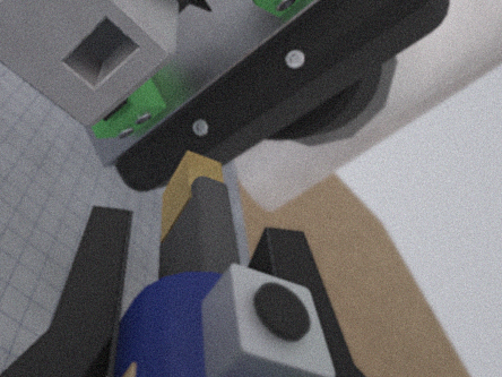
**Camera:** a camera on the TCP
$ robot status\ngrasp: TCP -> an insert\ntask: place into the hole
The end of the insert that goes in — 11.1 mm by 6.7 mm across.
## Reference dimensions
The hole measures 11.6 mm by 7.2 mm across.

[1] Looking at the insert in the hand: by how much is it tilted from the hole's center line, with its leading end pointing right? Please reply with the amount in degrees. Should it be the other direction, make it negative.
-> -1
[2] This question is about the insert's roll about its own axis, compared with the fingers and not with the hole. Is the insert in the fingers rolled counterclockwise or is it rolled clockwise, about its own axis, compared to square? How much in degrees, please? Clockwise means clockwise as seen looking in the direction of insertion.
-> clockwise, 16°
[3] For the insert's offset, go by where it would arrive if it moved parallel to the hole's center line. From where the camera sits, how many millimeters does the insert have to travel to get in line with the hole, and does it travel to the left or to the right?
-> 19.1 mm, to the left
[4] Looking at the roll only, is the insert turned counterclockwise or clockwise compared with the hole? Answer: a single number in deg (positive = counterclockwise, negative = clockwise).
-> 22
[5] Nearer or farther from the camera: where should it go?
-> nearer
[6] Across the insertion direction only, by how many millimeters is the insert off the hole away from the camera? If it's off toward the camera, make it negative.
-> +19.5 mm
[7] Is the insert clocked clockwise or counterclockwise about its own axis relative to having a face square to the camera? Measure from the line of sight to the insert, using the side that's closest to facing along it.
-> clockwise
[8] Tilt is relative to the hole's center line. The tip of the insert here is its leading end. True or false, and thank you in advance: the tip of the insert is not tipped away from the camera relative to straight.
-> False
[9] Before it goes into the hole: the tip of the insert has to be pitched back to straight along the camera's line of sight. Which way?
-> Toward the lens
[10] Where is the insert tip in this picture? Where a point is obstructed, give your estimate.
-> [190, 177]
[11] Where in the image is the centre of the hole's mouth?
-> [99, 55]
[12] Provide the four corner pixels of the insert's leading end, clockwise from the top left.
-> [187, 150], [219, 162], [193, 202], [163, 191]
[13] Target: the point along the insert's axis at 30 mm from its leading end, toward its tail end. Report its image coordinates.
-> [197, 325]
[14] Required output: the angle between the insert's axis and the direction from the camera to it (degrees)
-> 39°
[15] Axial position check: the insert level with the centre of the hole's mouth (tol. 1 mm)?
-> no
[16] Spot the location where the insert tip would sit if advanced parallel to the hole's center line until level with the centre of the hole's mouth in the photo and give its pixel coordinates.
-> [191, 157]
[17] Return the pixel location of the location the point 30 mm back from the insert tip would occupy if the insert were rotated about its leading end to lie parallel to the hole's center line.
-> [189, 336]
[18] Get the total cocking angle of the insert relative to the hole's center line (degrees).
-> 5°
